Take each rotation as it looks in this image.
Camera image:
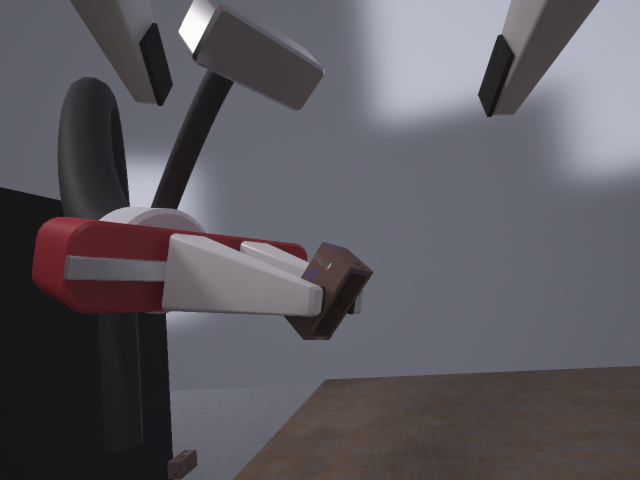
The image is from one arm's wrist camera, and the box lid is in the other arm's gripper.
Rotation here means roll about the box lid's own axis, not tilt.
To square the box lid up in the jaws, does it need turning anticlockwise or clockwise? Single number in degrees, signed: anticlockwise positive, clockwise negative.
6
